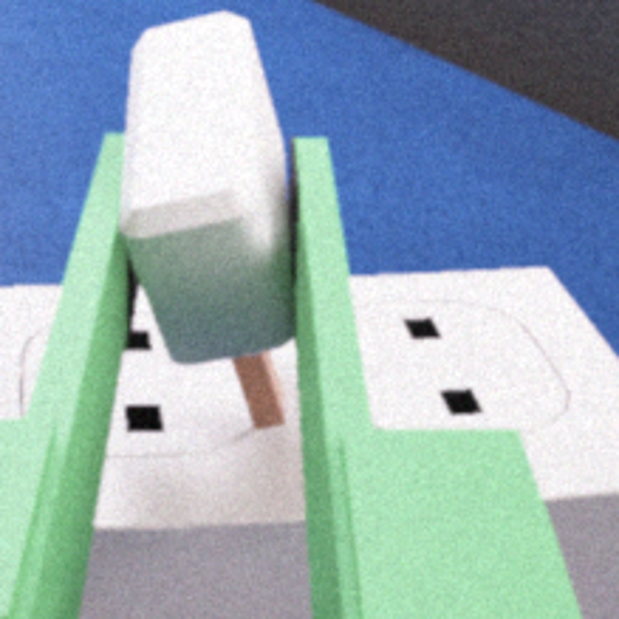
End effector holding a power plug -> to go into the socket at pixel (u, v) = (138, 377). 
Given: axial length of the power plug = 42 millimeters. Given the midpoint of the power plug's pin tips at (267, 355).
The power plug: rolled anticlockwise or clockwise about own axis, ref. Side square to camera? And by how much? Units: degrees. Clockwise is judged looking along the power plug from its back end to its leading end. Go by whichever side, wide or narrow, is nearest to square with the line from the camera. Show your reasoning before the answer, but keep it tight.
Across its leading end, its midline runs from (252, 358) to (281, 352)
Square to the camera, that would run from (253, 359) to (281, 350)
So it's rolled about 10° clockwise
=> 10° clockwise
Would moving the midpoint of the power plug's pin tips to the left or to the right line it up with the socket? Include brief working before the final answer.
Leading end at (267, 355), socket at (138, 377)
Gap along the axis ≈ 5.3 mm
Pushed straight in, it lands at (265, 389)
Its miss has a component of 127.1 px to the right
Scale that way ≈ 7.25 px/mm
Offset = 127.1 / 7.25 = 17.5 mm
=> Left
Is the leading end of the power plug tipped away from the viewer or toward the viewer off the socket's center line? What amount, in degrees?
15° away
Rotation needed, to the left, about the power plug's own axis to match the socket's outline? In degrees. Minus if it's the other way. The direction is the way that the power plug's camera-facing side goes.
-8
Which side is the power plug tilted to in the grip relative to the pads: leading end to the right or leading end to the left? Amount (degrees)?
15° right
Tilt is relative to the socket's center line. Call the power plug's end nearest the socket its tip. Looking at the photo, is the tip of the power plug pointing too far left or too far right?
It's pointing too far right.
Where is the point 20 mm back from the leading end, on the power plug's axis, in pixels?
(230, 243)
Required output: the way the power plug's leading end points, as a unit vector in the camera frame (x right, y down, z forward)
[0.26, 0.81, 0.52]
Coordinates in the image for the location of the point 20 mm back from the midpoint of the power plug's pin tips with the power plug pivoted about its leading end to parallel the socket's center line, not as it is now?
(272, 219)
